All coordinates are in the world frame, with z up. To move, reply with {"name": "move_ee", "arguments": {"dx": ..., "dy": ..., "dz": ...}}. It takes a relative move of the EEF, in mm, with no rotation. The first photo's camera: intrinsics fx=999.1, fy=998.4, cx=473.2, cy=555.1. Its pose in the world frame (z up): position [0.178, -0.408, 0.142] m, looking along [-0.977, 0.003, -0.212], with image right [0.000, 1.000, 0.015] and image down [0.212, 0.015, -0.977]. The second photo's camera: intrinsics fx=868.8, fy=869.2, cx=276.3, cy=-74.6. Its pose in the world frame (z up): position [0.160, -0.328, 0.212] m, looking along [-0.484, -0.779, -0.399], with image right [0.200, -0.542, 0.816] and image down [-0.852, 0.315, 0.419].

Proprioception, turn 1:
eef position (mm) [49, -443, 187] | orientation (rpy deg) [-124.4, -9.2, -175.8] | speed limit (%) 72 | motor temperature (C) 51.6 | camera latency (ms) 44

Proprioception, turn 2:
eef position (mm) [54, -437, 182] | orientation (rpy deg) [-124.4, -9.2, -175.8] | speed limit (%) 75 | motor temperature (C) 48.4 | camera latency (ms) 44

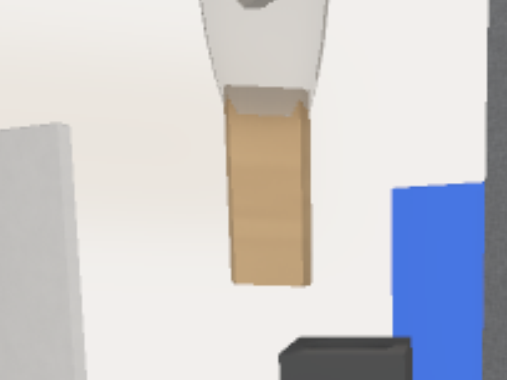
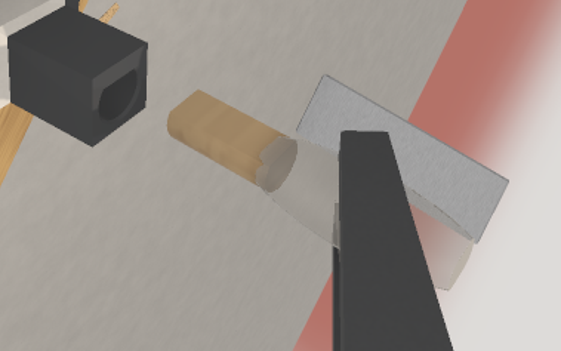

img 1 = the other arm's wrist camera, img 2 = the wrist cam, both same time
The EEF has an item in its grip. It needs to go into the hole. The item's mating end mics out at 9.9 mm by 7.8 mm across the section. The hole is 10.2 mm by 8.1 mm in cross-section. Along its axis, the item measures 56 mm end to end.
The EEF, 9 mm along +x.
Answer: {"name": "move_ee", "arguments": {"dx": 9, "dy": 0, "dz": 0}}

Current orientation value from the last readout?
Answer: [-124.4, -9.2, -175.8]

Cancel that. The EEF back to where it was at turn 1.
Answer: {"name": "move_ee", "arguments": {"dx": -5, "dy": -6, "dz": 5}}
